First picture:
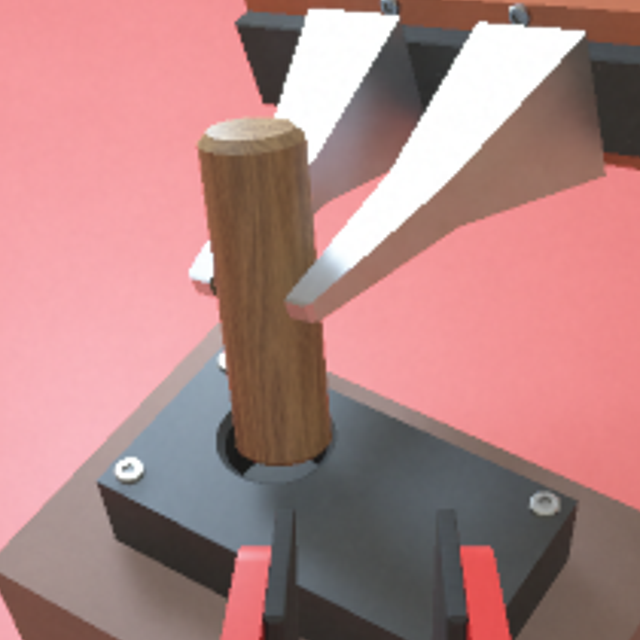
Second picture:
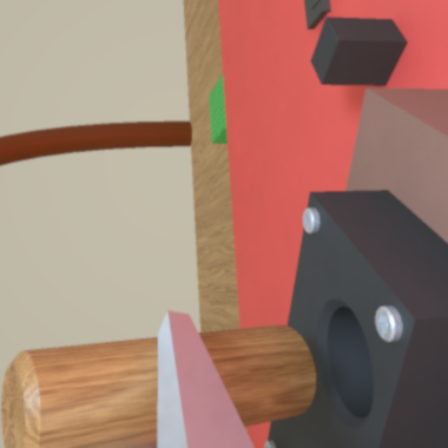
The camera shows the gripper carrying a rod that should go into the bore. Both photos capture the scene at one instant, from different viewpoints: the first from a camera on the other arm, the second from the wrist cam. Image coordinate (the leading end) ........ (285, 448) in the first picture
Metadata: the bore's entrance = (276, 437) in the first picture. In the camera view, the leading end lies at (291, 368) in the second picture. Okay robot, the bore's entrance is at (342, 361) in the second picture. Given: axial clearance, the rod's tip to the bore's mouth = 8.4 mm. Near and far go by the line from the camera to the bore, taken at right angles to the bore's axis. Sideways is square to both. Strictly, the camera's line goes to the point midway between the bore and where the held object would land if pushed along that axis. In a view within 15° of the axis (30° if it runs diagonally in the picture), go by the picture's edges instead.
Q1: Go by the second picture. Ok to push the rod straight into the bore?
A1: Not yet. Tilt the rod's rear end 3° toward the top of the picture and 22° away from the viewer, pivoting on its leading end. Move the rod 11.1 mm toward the viewer. Then push it straight in.
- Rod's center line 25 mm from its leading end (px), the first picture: (273, 339)
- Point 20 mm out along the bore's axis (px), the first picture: (267, 375)
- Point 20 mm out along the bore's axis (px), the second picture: (257, 367)
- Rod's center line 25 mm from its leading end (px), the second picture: (205, 381)
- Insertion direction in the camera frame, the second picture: [0.99, -0.01, 0.17]
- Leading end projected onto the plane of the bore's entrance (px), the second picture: (323, 365)
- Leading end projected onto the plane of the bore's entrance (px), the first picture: (288, 473)
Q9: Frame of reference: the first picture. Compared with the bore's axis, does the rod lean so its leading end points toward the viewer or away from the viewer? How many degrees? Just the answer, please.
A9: 22° toward
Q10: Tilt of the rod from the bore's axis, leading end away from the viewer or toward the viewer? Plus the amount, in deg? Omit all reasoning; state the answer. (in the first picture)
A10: 22° toward
